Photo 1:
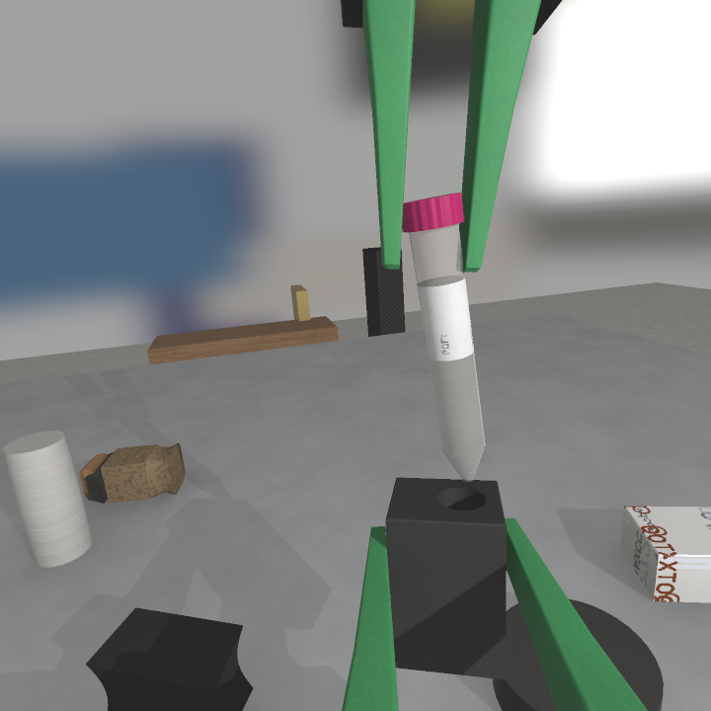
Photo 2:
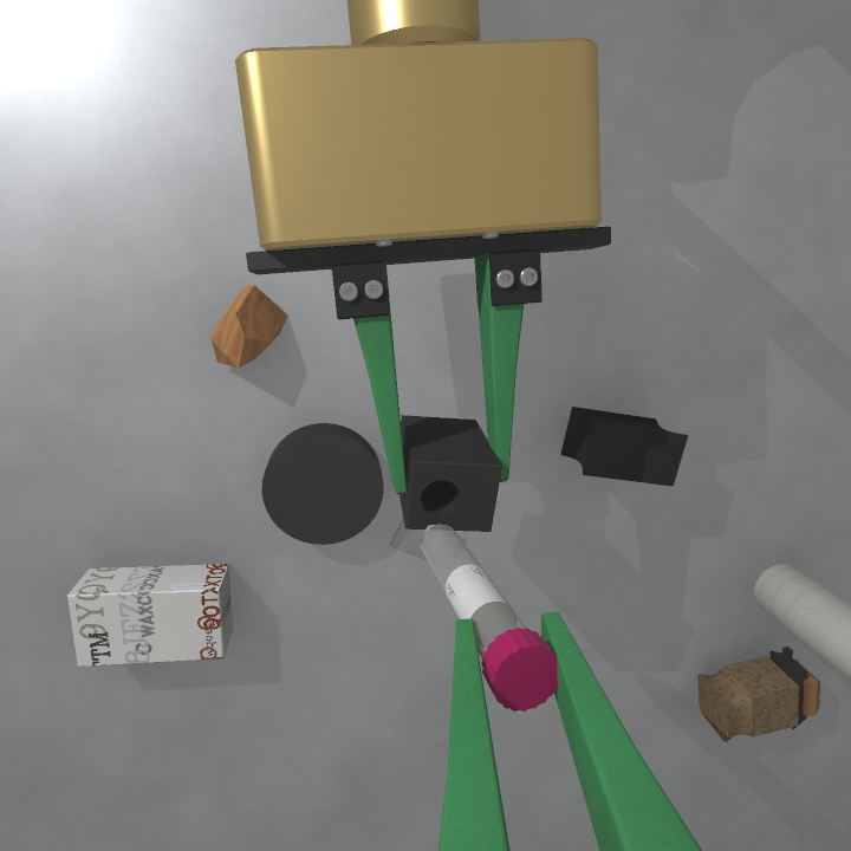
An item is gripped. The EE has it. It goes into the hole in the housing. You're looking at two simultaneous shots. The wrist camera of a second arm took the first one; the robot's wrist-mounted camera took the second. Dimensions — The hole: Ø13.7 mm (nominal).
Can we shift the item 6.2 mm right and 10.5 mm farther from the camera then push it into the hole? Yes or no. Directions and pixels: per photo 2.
No. That move goes the wrong way. Tilt the item's tail end 9 deg left and 5 deg farther from the camera, pivoting on its tip. Move the item 6.2 mm right and 10.5 mm closer to the camera. Then slide it straight in.
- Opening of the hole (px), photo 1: (461, 498)
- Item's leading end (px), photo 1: (467, 479)
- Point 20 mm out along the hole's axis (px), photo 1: (460, 431)
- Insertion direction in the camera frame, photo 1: [0.05, 0.98, 0.19]
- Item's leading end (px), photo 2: (430, 529)
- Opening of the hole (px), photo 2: (440, 498)
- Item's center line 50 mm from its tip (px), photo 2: (477, 600)
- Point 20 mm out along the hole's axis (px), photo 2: (449, 527)
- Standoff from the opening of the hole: 0.4 mm
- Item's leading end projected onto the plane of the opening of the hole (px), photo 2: (430, 528)
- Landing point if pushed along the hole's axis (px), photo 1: (467, 480)

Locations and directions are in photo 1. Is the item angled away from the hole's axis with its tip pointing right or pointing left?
Right

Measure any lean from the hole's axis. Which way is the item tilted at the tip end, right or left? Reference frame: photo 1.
Right
